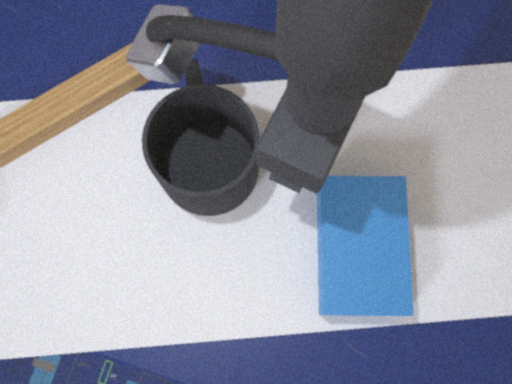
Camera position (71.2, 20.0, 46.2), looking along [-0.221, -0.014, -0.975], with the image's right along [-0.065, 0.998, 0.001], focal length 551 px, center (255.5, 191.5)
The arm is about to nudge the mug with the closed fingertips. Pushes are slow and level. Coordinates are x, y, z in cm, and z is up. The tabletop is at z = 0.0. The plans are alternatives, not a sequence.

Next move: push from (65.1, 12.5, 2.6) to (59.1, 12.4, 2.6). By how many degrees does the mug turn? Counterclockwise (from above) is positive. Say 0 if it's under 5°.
-22

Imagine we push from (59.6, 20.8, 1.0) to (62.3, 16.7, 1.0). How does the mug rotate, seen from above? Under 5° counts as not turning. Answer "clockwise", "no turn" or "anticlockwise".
clockwise

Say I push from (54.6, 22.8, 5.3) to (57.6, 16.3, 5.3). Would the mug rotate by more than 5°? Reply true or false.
false

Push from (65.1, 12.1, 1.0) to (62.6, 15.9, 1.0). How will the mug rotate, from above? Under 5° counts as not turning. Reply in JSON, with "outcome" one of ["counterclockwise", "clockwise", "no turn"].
{"outcome": "counterclockwise"}

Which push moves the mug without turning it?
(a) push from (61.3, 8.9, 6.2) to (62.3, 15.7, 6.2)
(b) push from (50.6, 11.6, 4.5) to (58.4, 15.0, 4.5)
(b)

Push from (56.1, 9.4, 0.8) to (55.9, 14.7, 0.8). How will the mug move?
It slides, and turns clockwise by about 15° (seen from above).

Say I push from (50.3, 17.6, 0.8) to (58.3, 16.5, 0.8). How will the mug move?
It slides, and turns clockwise by about 15° (seen from above).

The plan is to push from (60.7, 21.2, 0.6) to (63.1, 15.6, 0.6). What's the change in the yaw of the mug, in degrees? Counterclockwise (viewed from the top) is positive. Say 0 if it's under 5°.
-40

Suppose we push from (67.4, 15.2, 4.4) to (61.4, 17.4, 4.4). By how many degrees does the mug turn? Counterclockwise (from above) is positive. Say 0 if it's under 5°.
21

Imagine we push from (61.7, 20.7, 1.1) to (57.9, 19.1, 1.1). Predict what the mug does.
It slides, and turns counterclockwise by about 15° (seen from above).
